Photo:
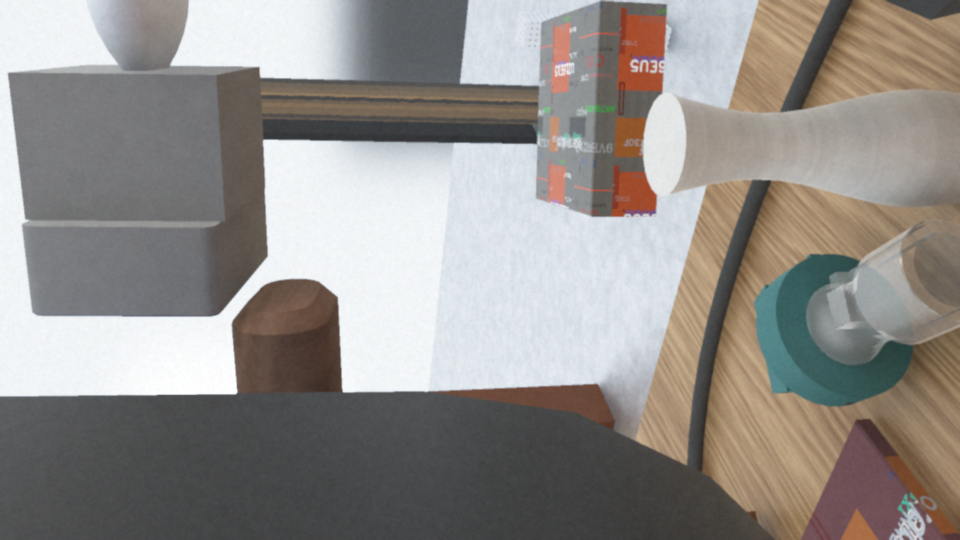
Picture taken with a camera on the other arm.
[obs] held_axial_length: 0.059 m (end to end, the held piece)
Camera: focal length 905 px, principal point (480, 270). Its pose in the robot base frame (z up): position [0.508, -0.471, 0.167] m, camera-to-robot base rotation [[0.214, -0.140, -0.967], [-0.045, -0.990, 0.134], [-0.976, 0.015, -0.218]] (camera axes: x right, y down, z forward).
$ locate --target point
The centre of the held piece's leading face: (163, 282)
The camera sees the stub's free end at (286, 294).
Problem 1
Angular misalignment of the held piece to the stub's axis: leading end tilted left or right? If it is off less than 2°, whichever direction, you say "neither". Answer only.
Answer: neither
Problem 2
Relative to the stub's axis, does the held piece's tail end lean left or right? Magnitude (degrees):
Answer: right, 1°
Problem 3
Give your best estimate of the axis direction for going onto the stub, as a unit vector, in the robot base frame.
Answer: [-0.38, -0.92, -0.05]
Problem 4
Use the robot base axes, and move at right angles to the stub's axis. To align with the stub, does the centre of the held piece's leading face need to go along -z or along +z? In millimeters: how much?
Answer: -z, 14.9 mm
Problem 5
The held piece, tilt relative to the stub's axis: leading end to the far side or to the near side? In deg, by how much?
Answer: 0°
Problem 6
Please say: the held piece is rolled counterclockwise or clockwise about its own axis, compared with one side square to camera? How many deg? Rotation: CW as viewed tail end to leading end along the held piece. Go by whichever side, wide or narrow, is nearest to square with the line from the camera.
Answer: clockwise, 18°
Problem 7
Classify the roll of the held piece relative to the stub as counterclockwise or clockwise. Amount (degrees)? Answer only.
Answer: 0°
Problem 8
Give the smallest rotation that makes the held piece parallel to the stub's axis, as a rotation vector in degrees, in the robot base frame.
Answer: [1, 0, 0]
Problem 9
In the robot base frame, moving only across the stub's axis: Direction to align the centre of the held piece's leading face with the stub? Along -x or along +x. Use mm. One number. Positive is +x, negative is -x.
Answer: 7.3
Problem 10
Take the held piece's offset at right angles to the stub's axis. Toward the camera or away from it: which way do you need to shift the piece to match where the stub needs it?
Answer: Toward
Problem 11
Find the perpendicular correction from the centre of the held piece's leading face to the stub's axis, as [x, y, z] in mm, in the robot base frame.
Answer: [7.3, -2.2, -14.9]
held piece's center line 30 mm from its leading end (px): (143, 35)
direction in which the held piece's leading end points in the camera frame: [-0.01, 0.97, 0.26]
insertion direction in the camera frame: [0.01, 0.97, 0.25]
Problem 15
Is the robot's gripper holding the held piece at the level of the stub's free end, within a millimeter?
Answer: yes
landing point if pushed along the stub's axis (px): (163, 285)
